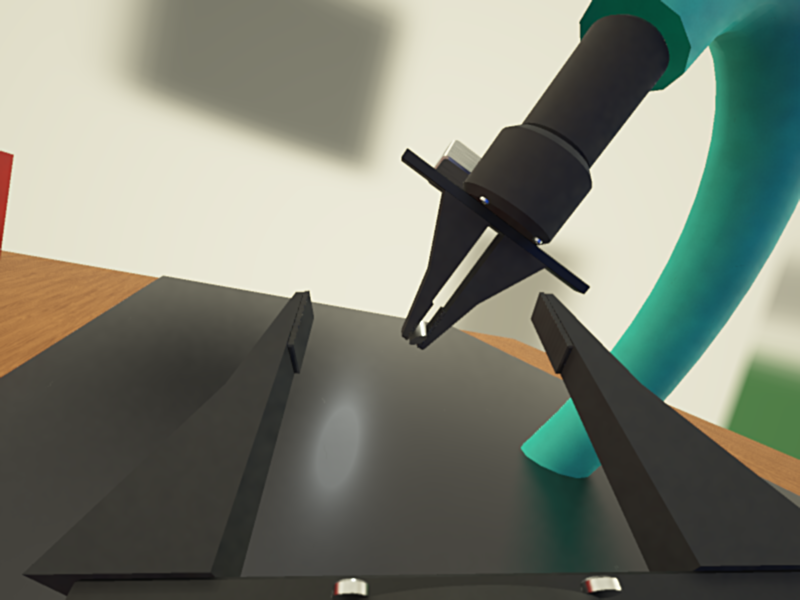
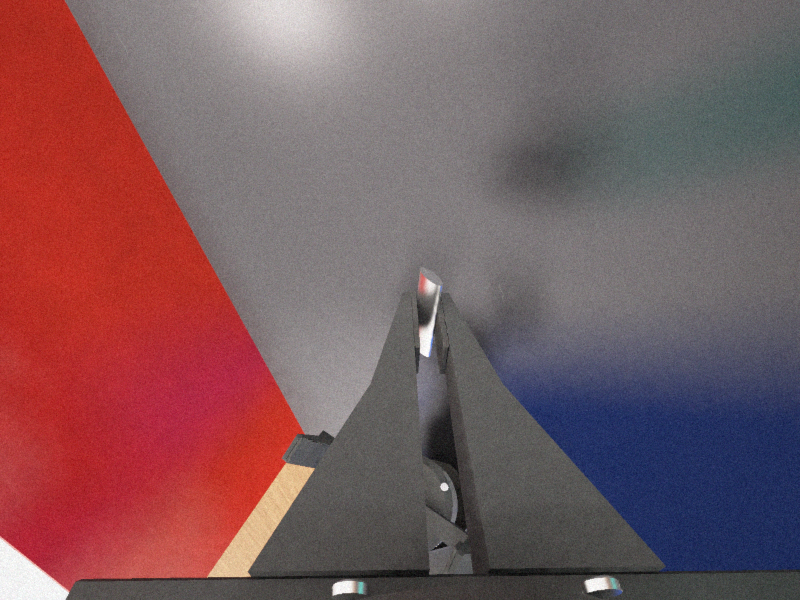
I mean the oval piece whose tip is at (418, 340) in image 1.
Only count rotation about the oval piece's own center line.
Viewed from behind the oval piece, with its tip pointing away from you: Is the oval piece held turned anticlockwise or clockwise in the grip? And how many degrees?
Anticlockwise, 31°

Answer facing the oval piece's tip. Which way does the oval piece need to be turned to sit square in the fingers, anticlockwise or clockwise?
Anticlockwise

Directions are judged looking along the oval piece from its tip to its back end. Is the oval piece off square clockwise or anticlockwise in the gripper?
Clockwise

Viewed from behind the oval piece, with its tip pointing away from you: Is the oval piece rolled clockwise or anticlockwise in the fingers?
Anticlockwise
